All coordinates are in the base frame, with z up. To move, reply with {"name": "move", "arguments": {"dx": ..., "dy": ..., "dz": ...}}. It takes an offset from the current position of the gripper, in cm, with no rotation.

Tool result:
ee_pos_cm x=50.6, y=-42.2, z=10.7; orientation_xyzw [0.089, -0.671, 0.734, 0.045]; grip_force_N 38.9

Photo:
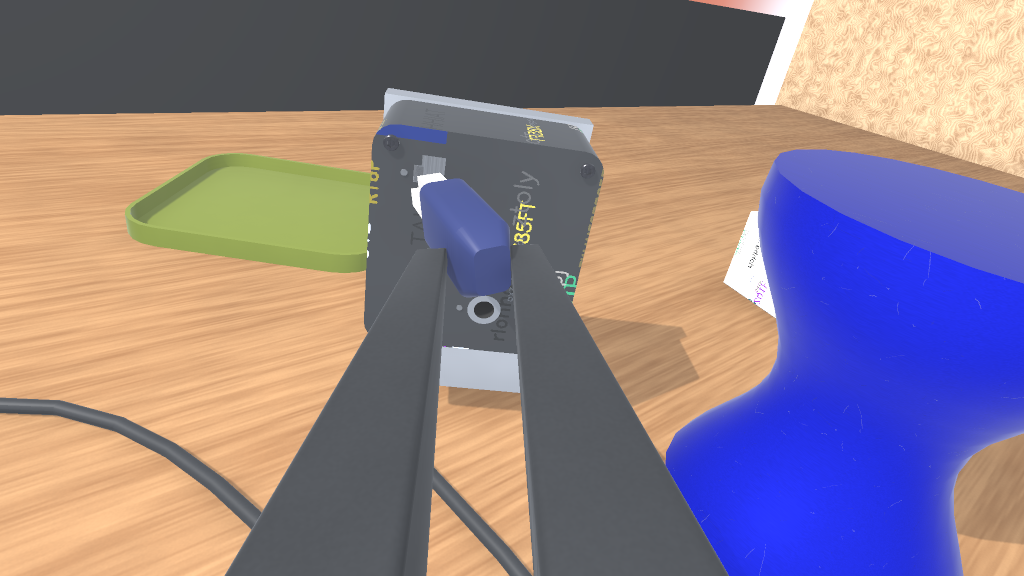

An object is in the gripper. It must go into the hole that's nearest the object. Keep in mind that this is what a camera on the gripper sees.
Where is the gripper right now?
x=50.6, y=-42.2, z=10.7

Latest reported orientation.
[0.089, -0.671, 0.734, 0.045]
